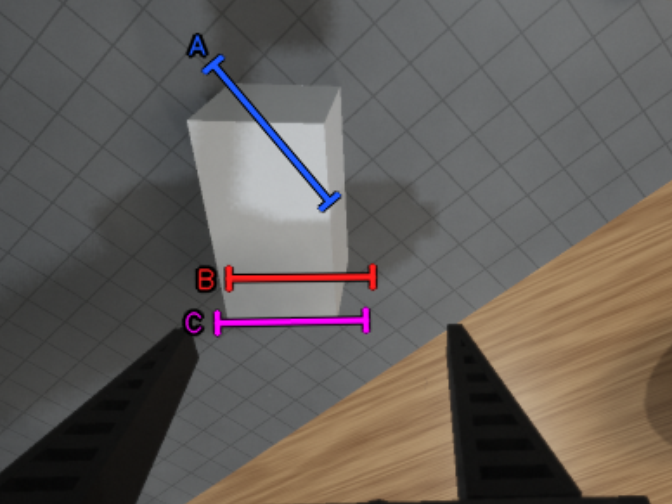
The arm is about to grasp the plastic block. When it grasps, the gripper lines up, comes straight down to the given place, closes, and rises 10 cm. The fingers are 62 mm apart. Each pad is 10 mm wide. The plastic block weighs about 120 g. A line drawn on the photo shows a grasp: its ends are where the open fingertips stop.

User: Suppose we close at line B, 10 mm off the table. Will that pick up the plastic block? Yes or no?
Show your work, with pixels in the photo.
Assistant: Open fingertips: (229, 278) and (372, 276)
Way in: clear.
The fingers overlap it by 30 mm from their tips.
Width at the pads: 40 mm
Once gripped, the pads press on it head-on.
Weight: about 120 g
Center of mass: (284, 204), 40 mm horizontally from the middle of where it's gripped
The pads can hold that.
Answer: Yes
